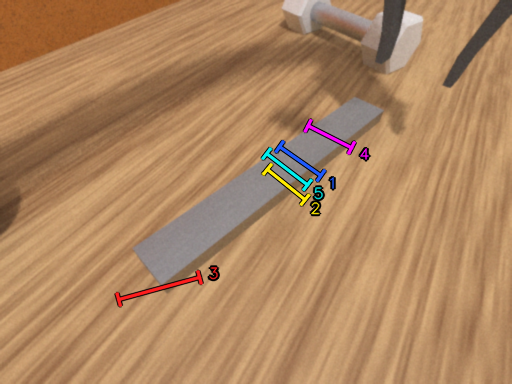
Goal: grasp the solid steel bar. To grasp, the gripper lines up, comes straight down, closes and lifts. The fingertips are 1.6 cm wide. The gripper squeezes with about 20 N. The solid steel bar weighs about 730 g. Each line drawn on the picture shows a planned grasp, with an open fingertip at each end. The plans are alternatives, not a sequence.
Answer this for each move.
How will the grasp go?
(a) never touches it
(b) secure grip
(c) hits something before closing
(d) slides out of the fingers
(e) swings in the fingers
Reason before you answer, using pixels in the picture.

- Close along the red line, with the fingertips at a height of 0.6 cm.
Open fingertips: (118, 299) and (199, 277)
Way in: clear.
The fingers overlap it by 0.7 cm from their tips.
They meet a corner or a slope.
That's too steep for friction to hold.
Answer: d

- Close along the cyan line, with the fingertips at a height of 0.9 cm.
Open fingertips: (266, 153) and (307, 184)
Way in: clear.
The fingers overlap it by 0.4 cm from their tips.
Width at the pads: 3.2 cm
Once gripped, the pads press on it head-on.
Weight: about 730 g
Center of mass: (285, 170), 0.0 cm horizontally from the middle of where it's gripped
The pads can hold that.
Answer: b

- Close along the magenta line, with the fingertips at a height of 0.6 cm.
Open fingertips: (308, 125) and (351, 147)
Way in: clear.
The fingers overlap it by 0.6 cm from their tips.
Width at the pads: 3.1 cm
Once gripped, the pads press on it head-on.
Weight: about 730 g
Center of mass: (285, 170), 5.8 cm horizontally from the middle of where it's gripped
That's more twist than the pads can resist.
Answer: e
